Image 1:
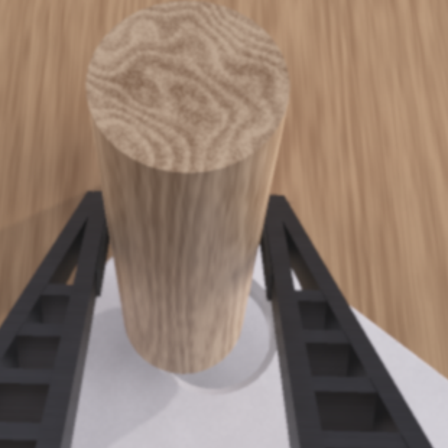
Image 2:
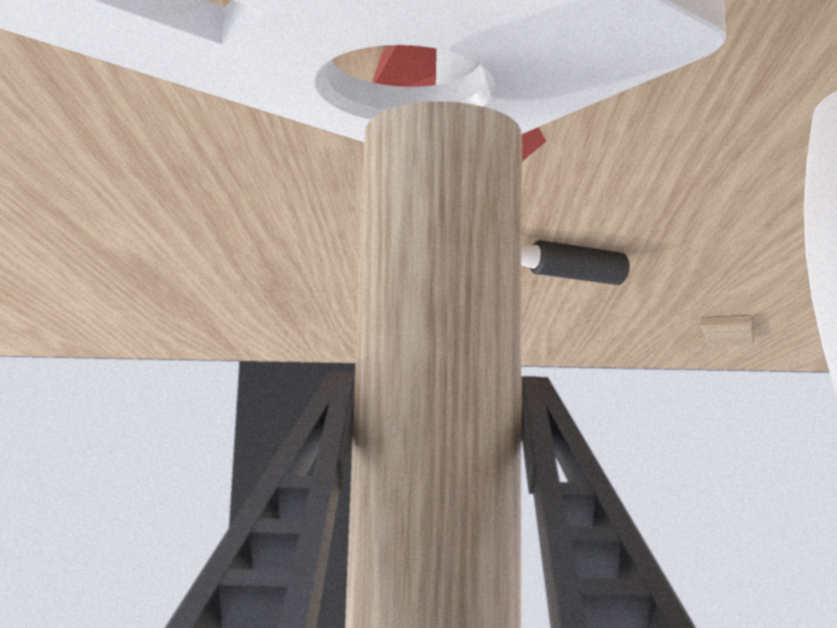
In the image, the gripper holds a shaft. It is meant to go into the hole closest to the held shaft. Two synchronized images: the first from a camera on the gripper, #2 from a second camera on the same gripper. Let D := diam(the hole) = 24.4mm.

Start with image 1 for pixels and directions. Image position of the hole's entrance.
(212, 327)
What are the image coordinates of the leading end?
(183, 314)
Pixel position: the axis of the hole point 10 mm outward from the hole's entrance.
(213, 311)
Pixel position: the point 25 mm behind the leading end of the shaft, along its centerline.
(184, 268)
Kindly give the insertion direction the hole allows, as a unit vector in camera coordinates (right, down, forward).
[0.01, 0.49, 0.87]
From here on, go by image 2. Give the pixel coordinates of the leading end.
(443, 135)
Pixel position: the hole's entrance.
(404, 87)
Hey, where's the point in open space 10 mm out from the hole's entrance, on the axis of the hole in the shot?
(403, 149)
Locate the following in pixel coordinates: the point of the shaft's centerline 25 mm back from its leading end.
(439, 295)
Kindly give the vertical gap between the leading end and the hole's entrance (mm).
8
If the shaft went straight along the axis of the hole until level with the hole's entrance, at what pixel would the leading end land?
(443, 88)
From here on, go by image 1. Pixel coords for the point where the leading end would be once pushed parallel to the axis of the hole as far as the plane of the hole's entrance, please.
(183, 326)
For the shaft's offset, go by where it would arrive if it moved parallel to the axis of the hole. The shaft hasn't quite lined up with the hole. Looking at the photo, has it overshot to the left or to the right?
It has overshot to the left.
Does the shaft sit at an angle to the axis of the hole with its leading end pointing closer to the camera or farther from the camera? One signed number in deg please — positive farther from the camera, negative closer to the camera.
1
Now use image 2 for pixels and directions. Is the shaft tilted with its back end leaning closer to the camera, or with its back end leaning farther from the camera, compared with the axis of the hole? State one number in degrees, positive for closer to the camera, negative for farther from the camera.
1
